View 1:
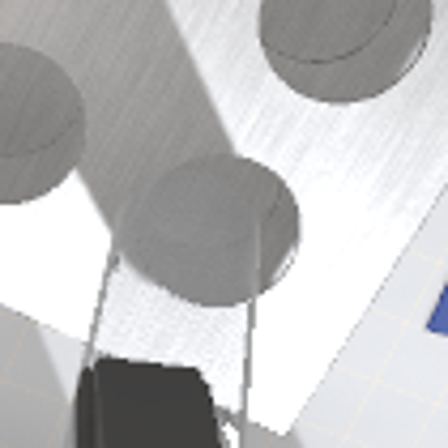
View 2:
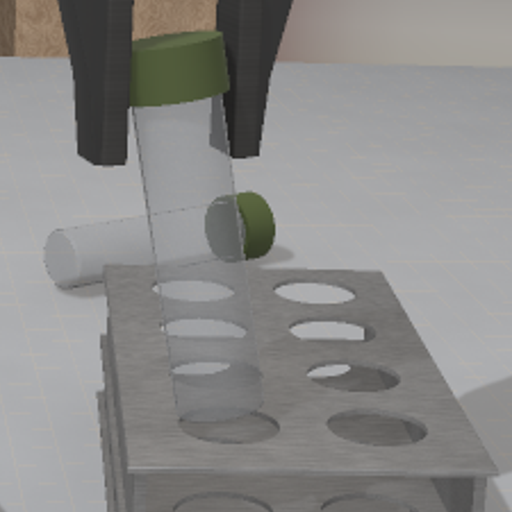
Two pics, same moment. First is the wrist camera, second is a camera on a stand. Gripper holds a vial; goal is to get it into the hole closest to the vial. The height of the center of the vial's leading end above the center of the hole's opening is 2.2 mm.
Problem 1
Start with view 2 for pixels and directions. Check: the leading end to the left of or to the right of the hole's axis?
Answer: left
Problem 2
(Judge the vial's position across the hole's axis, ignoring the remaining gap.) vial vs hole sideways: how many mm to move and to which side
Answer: 2 mm, right
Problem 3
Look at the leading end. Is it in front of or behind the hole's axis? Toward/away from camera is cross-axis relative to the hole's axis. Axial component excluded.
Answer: behind
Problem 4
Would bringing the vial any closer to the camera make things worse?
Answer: No
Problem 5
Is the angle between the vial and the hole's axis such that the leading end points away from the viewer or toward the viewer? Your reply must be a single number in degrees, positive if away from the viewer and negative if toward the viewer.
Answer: -2
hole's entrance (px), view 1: (219,232)
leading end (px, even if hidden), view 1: (187,233)
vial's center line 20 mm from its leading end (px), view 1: (177,301)
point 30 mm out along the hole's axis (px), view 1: (239,312)
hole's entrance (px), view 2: (229,425)
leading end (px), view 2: (220,409)
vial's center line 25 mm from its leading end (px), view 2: (207,314)
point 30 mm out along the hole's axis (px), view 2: (236,310)
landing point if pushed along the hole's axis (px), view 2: (220,417)
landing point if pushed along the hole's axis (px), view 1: (186,228)
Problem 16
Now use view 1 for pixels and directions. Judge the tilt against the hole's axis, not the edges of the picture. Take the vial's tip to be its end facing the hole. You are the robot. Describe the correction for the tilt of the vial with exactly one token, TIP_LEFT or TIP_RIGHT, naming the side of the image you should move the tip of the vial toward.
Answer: TIP_LEFT
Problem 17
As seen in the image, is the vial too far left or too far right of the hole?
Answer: Too far left
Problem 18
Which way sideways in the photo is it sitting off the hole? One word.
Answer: left
